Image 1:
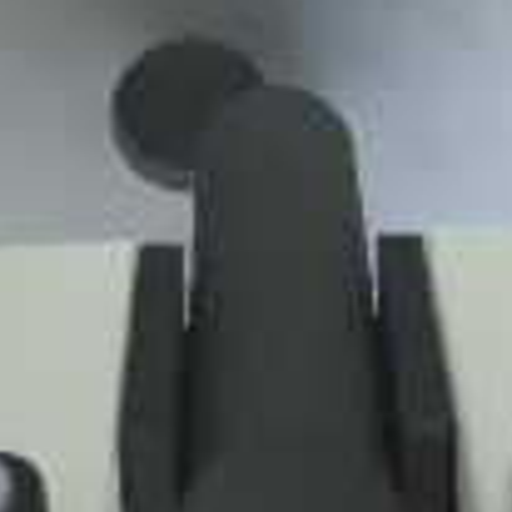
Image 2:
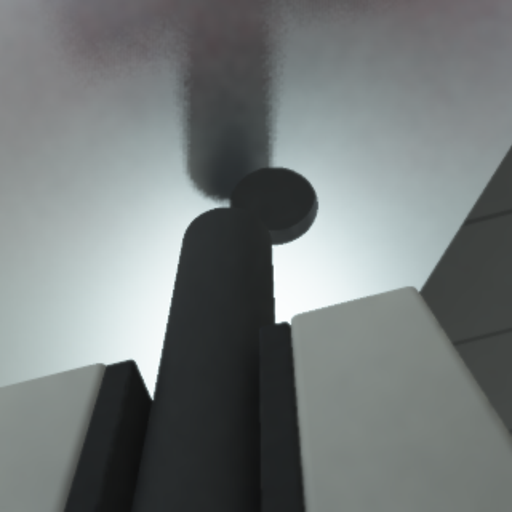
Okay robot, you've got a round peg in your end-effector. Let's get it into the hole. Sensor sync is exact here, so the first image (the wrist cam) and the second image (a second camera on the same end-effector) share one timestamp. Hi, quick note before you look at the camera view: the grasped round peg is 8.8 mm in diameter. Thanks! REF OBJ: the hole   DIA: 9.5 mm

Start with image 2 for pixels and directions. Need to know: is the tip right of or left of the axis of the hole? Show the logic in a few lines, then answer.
Tip at (227, 246), hole at (273, 207)
Gap along the axis ≈ 6.2 mm
Pushed straight in, it lands at (229, 215)
Its miss has a component of 44.3 px left
Scale that way ≈ 9.4 px/mm
Offset = 44.3 / 9.4 = 4.7 mm
So: Left
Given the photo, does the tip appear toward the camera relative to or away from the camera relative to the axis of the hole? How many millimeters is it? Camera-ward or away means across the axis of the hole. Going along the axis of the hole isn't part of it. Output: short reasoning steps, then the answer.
Image 2: tip at (227, 246), hole at (273, 207)
Image 1: tip at (276, 161), hole at (191, 116)
Let g be the gap along the axis, d the offset away from image 2's camera, and s the offset to the right in image 2
s ≈ -4.7 mm
In image 2 it looks 3.5 mm out along the axis: 0.48 g + 0.88 d + 0.06 s = 3.5
In image 1 it looks 2.2 mm out along the axis: 0.37 g - 0.91 d - 0.16 s = 2.2
Solving: g = 6.2 mm, d = 0.9 mm
So: Away, 0.9 mm
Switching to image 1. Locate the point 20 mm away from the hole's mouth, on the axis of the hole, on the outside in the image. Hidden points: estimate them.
(181, 274)
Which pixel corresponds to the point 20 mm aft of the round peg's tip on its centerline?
(283, 339)
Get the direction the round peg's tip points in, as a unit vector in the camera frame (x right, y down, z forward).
[-0.03, -0.20, 0.98]
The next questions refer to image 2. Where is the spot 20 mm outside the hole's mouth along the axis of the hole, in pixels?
(281, 329)
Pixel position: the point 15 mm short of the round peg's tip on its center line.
(220, 350)
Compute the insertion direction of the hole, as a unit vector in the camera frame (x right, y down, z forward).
[-0.07, -0.37, 0.93]
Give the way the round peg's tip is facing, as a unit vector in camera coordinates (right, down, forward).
[-0.07, -0.37, 0.93]
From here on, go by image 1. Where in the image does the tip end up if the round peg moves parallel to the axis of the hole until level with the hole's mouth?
(274, 118)
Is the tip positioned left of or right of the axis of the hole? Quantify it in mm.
Right, 4.8 mm
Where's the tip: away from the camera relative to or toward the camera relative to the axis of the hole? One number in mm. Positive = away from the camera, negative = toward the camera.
0.1
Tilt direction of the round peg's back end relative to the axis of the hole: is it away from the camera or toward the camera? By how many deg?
0°
